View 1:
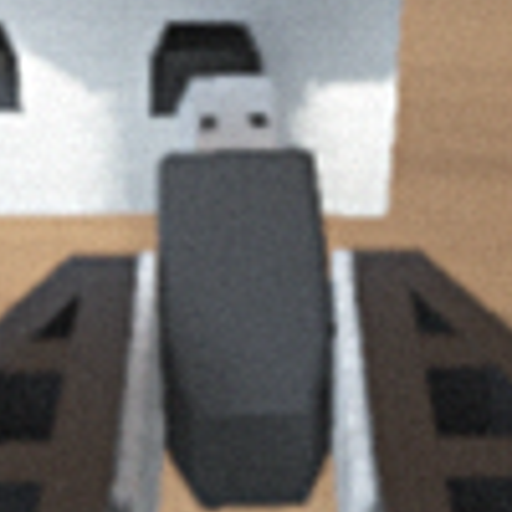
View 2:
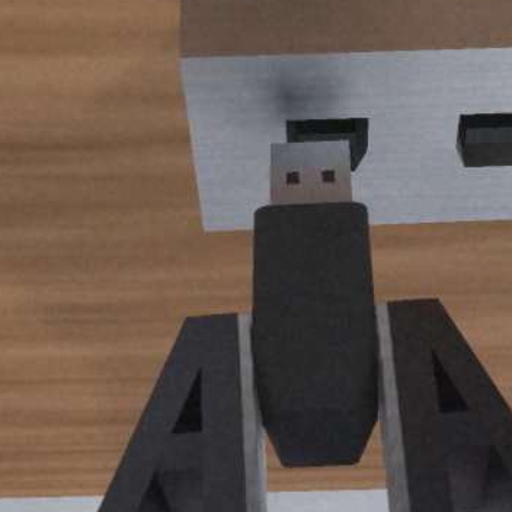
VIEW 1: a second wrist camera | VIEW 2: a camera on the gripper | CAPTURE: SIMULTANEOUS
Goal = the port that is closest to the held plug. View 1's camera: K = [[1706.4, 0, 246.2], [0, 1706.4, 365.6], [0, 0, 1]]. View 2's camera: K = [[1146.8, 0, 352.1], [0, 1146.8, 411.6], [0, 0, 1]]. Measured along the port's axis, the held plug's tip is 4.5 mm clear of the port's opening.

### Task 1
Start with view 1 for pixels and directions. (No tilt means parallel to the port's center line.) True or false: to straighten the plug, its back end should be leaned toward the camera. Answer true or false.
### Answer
true
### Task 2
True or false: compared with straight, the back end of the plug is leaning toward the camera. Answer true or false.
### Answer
false
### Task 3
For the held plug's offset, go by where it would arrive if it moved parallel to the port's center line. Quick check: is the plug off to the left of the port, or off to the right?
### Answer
It's off to the right.
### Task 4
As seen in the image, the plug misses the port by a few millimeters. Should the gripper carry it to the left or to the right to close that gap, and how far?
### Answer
To the left, 1.9 mm
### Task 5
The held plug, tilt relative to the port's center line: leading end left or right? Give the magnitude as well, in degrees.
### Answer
1° left
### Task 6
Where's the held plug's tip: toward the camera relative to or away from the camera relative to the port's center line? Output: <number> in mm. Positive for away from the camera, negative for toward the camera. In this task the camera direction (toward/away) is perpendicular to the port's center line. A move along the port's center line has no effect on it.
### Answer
1.5
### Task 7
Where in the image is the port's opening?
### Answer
[206, 70]
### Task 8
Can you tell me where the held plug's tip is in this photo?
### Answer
[231, 116]
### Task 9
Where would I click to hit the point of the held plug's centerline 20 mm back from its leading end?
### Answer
[242, 294]
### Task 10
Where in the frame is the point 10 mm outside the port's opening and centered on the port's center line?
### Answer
[205, 135]
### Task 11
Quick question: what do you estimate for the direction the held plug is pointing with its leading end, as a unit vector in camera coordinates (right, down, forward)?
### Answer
[-0.04, -0.69, 0.72]
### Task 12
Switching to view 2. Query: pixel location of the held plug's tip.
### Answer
[311, 168]
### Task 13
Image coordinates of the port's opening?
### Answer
[327, 146]
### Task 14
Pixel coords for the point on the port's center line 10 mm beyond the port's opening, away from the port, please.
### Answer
[332, 217]
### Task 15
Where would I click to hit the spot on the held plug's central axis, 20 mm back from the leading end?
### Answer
[315, 308]
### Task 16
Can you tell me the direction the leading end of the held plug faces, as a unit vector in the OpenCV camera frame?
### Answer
[-0.04, -0.79, 0.62]
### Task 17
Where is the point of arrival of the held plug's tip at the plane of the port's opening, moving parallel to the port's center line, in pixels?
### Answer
[309, 136]
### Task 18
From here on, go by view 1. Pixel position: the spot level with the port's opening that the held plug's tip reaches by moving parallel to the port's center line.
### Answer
[231, 88]
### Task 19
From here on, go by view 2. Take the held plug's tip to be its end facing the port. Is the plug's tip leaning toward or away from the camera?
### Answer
It's leaning away from the camera.
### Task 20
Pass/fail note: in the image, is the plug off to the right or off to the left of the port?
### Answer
Off to the left
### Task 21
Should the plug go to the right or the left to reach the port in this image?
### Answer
The right
